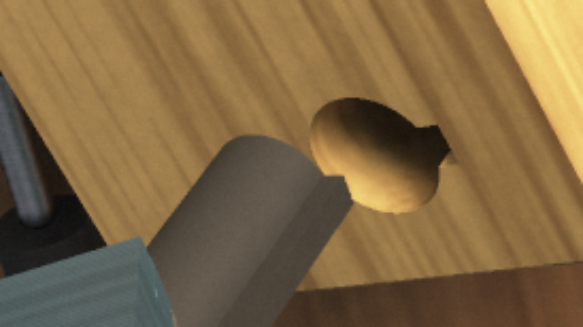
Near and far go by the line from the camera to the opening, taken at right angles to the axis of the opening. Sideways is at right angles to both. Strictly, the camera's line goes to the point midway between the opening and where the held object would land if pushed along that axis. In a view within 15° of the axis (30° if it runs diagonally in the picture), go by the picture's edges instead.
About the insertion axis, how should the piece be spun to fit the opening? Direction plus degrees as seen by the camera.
CCW 11°
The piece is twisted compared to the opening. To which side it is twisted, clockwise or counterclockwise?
Clockwise
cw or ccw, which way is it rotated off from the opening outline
cw
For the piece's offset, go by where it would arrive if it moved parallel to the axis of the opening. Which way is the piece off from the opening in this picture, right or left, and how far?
Left, 4.1 mm
